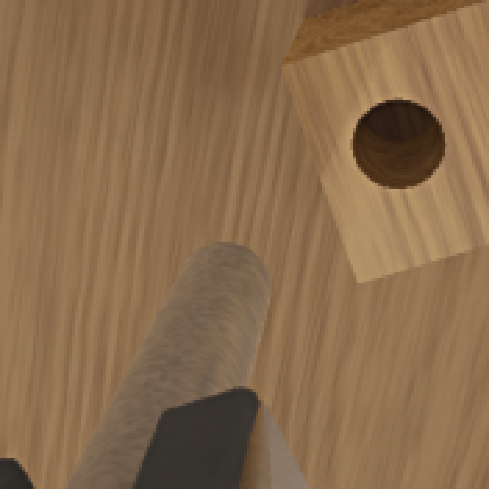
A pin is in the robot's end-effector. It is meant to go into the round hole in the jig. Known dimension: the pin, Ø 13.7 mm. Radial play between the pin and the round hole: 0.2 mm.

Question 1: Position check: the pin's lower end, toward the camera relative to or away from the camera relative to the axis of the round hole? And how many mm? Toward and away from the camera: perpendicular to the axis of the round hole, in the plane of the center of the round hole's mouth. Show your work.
Tip at [226, 283], round hole at [398, 144]
Gap along the axis ≈ 7.7 mm
Pushed straight in, it lands at [233, 264]
Its miss has a component of 150.8 px away from the camera
Scale that way ≈ 6.2 px/mm
Offset = 150.8 / 6.2 = 24.3 mm
So: Away, 24.3 mm
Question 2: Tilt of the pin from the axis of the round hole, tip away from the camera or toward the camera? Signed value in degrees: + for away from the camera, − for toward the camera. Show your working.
Tip at [226, 283]
30 mm back along its center line: [198, 354]
If it were straight, that would be at [193, 373]
The difference has a component of 19.1 px toward the camera
At about 7.03 px/mm, that's 19.1 / 7.03 = 2.7 mm
Its back end leans asin(2.7 / 30) = 5° that way, so its tip points away from the camera
So: 5
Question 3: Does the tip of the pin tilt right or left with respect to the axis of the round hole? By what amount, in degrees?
0°
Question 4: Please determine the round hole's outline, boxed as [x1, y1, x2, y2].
[351, 99, 445, 189]
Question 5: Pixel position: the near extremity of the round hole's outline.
[408, 100]
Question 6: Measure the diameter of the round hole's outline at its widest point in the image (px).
93 px
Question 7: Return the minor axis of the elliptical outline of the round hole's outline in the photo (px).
89 px
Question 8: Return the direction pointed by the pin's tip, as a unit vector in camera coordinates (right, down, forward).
[-0.01, -0.08, 1.00]
